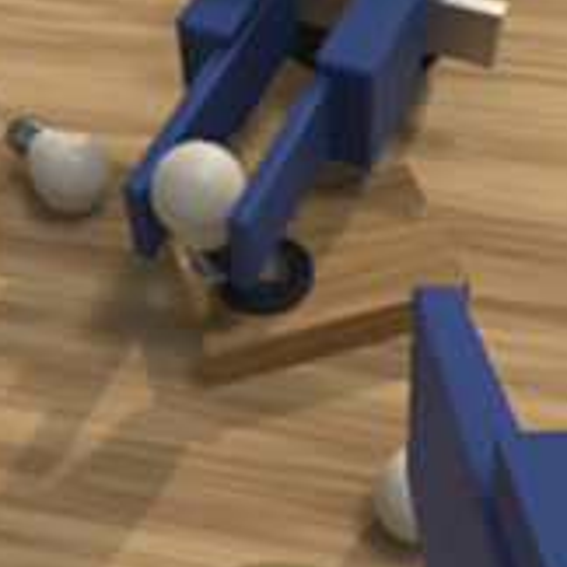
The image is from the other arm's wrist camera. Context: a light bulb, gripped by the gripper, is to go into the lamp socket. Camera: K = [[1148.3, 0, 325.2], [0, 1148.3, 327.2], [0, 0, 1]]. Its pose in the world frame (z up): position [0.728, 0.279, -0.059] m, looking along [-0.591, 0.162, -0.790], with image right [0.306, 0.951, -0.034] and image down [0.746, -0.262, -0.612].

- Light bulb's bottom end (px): (216, 264)
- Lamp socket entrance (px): (263, 269)
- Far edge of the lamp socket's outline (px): (260, 250)
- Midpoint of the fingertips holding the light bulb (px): (186, 242)
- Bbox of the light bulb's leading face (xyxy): [193, 247, 239, 282]
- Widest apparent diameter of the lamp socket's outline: 53 px
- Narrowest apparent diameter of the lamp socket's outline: 40 px
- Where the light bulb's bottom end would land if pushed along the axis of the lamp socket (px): (219, 284)
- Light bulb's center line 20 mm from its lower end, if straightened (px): (206, 208)

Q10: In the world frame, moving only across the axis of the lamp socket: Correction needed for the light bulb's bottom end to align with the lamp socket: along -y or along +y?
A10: +y

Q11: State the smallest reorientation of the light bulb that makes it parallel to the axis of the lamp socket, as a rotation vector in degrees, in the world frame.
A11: [-3, 2, 0]

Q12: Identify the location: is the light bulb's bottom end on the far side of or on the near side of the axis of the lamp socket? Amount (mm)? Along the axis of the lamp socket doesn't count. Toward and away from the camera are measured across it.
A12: 3.0 mm to the near side

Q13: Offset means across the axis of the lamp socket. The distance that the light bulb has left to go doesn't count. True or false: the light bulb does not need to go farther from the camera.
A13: False

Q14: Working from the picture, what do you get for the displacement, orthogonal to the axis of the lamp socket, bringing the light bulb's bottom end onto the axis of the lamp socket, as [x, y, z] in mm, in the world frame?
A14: [-1.1, 11.9, 0.0]

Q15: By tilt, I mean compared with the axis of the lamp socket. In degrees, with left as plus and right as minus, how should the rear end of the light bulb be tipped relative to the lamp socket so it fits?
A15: -3°

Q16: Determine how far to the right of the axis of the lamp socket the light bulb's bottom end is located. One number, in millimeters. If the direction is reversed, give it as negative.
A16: -11.5

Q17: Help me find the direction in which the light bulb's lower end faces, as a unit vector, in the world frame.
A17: [0.04, 0.05, -1.00]
